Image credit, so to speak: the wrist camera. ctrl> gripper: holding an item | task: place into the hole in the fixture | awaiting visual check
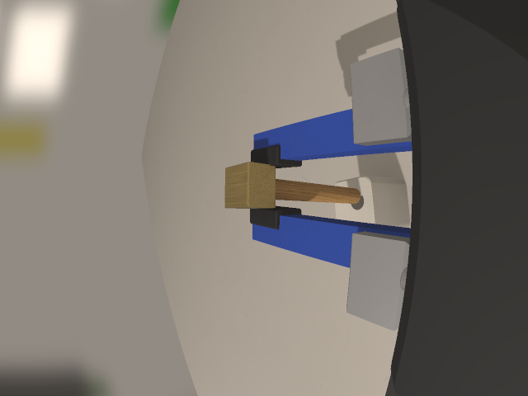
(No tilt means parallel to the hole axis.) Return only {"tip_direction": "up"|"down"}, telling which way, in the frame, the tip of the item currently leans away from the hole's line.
{"tip_direction": "down"}
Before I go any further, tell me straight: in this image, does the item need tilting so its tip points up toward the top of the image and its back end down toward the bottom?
Yes
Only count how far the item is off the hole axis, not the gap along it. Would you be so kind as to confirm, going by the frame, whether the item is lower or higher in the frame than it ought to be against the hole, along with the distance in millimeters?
Higher, 3.1 mm
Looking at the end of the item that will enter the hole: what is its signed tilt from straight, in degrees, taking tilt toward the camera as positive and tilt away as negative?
-6°
